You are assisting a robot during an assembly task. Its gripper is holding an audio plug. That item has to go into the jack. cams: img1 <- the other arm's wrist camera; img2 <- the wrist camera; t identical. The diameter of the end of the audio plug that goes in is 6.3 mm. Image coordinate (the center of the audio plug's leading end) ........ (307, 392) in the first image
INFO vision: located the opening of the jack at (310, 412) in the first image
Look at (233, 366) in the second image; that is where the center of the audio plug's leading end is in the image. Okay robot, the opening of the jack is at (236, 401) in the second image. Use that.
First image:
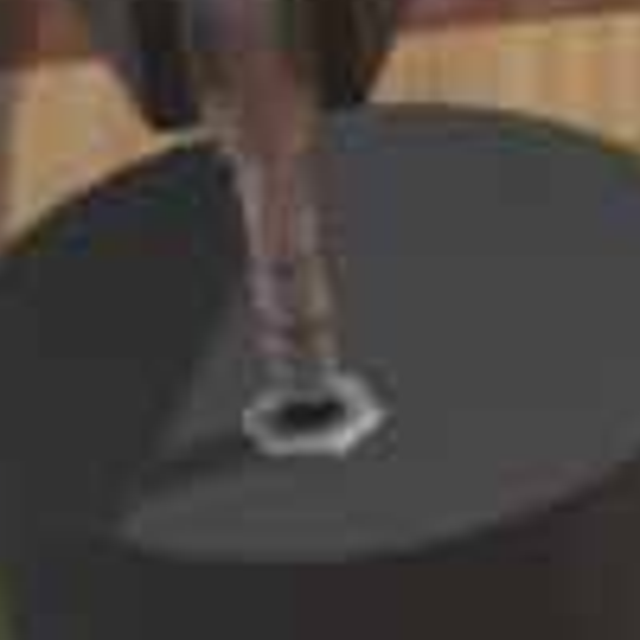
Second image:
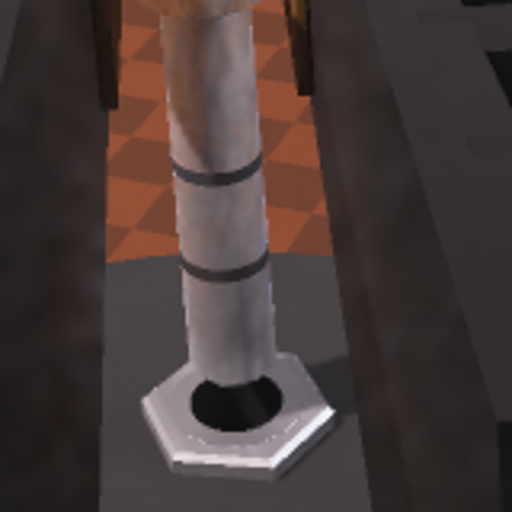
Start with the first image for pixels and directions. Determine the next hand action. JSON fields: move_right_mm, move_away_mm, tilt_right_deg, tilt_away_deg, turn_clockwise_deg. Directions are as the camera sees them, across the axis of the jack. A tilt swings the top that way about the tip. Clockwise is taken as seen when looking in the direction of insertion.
{"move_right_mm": 0.0, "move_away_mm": 0.2, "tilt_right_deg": 0, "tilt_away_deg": 0, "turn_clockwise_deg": 0}
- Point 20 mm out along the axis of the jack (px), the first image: (283, 248)
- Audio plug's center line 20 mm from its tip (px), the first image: (280, 226)
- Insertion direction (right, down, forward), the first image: [0.13, 0.92, 0.38]
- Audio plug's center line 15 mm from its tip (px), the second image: (218, 181)
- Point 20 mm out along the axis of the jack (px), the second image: (216, 153)
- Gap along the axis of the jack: 2.7 mm
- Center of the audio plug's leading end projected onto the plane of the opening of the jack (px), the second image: (236, 399)
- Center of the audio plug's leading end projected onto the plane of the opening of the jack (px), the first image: (311, 413)
